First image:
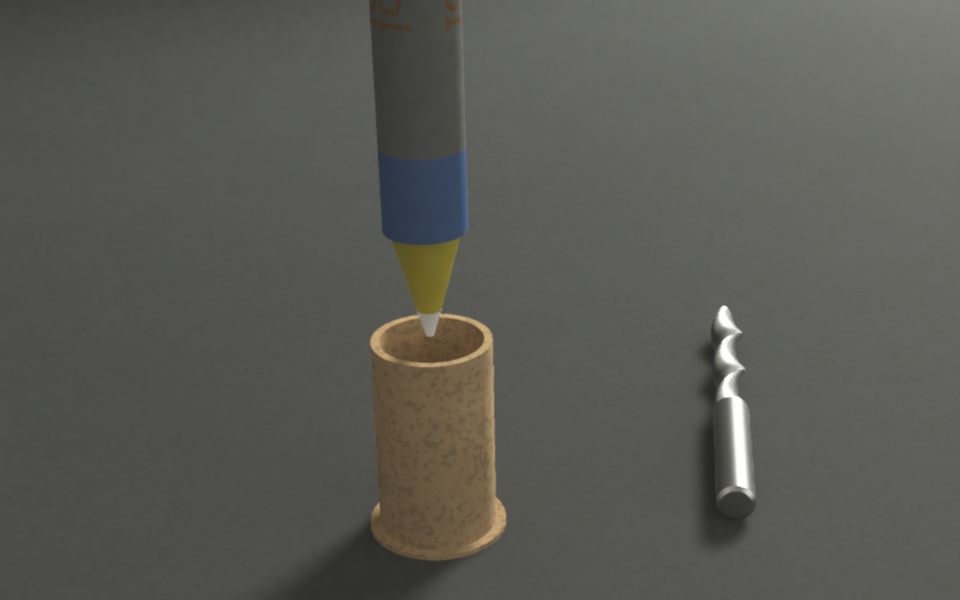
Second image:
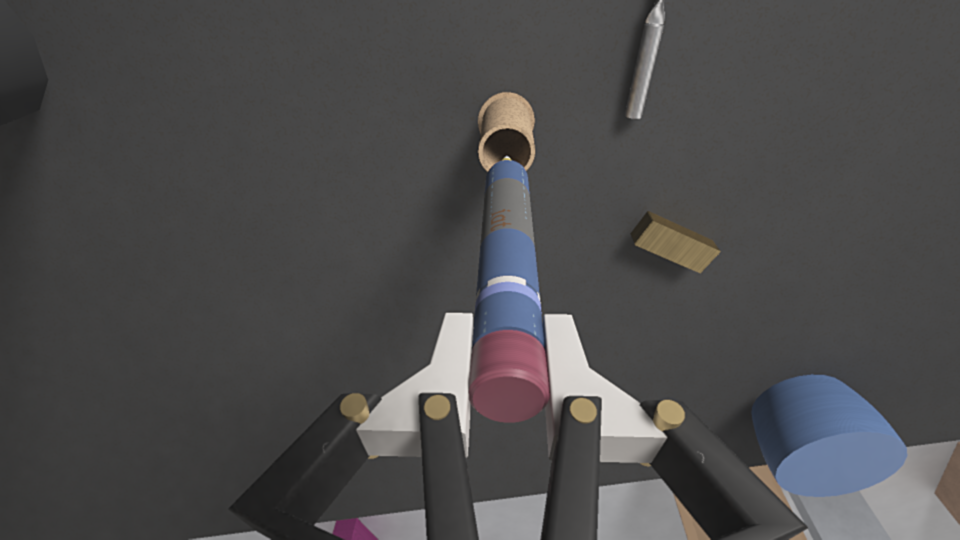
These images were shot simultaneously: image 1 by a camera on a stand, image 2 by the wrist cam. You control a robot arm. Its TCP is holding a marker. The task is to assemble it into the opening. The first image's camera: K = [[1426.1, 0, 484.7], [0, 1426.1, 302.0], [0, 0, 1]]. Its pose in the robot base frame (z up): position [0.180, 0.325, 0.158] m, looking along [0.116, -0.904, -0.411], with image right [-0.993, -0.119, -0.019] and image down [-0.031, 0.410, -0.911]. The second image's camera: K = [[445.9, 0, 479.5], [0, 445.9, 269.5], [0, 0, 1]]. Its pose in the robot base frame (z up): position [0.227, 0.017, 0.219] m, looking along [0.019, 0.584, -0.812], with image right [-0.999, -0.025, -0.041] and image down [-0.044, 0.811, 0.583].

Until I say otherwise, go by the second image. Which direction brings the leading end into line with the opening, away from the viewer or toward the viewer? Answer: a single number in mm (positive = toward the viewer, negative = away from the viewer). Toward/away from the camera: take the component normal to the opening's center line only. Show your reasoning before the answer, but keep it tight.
The second image: leading end at (506, 158), opening at (506, 152)
The first image: leading end at (430, 334), opening at (431, 339)
Let g be the gap along the axis, d the offset away from the second image's camera, and s the offset to the right in the second image
s ≈ -0.1 mm
In the second image it looks 2.4 mm out along the axis: 0.36 g + 0.93 d = 2.4
In the first image it looks 0.8 mm out along the axis: 0.9 g - 0.43 d - 0.04 s = 0.8
Solving: g = 1.8 mm, d = 1.9 mm
Final answer: 1.9
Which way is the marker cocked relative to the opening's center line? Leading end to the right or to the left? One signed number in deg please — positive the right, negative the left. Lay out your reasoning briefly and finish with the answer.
Leading end at (506, 158)
50 mm back along its center line: (507, 217)
If it were straight, that would be at (507, 217)
The difference has a component of 0.7 px to the left
At about 3.12 px/mm, that's 0.7 / 3.12 = 0.2 mm
Its tail end leans asin(0.2 / 50) = 0° that way
Final answer: 0
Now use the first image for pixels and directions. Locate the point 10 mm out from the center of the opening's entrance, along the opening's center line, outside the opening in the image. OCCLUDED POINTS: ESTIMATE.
(429, 291)
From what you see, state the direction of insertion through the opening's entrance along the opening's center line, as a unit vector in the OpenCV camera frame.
[0.02, 0.91, 0.41]
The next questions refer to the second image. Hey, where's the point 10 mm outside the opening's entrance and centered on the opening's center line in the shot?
(506, 161)
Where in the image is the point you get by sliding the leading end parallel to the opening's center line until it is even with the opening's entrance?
(506, 156)
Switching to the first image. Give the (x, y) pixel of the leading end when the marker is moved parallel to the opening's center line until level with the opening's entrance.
(430, 343)
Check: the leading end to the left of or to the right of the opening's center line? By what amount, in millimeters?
left, 0.3 mm
